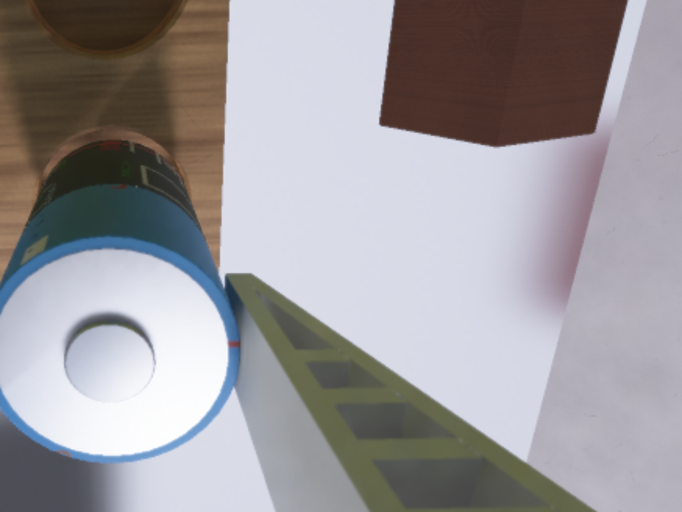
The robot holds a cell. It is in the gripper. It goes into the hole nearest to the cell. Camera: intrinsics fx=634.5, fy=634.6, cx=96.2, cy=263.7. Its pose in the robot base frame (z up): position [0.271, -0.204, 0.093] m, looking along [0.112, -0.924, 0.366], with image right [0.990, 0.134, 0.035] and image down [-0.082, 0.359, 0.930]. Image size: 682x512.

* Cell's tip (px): [113, 215]
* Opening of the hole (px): [111, 205]
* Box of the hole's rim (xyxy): [36, 130, 186, 275]
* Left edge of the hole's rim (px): [36, 212]
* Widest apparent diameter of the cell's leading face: 152 px
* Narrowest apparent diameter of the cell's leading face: 145 px
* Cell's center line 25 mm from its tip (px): [112, 257]
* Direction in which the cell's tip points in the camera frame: [0.03, -0.37, 0.93]
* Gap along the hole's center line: 14 mm
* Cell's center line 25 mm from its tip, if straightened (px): [116, 256]
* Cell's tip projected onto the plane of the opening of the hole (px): [112, 198]
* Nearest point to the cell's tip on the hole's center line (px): [113, 223]

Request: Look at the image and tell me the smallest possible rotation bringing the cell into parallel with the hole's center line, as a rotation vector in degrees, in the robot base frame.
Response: [0, 0, -2]

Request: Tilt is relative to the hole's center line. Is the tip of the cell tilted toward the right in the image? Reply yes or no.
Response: yes

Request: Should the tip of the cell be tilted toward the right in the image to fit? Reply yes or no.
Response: no

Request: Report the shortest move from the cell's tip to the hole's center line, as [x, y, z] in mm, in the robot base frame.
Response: [-0.1, 0.0, 1.8]

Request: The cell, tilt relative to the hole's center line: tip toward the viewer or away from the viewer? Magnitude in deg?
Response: 0°

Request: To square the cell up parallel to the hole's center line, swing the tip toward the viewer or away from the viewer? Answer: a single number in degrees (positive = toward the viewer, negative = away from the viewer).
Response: 0

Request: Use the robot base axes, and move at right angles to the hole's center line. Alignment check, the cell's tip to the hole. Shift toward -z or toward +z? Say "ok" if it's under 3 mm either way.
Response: ok

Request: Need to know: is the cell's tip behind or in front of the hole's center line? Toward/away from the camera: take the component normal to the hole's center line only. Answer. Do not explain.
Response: In front

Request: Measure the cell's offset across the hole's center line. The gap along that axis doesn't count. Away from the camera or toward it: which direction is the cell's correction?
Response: Away from the camera.
